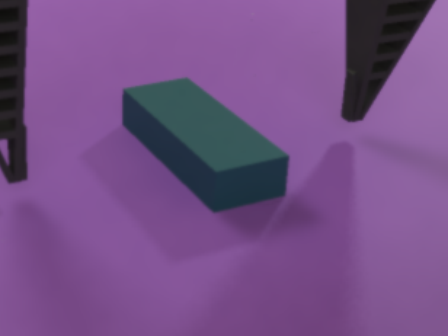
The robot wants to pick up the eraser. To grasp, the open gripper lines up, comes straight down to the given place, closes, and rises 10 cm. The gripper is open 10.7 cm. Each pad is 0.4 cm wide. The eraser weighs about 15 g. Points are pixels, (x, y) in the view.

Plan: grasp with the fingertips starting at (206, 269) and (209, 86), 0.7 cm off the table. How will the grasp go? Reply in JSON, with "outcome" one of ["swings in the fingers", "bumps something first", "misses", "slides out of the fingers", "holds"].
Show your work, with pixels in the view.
Way in: clear.
The fingers overlap it by 0.6 cm from their tips.
Width at the pads: 4.3 cm
Once gripped, the pads press on it about 20° from head-on.
Weight: about 15 g
Center of mass: (199, 138), 0.6 cm horizontally from the middle of where it's gripped
The pads can hold that.
Answer: {"outcome": "holds"}
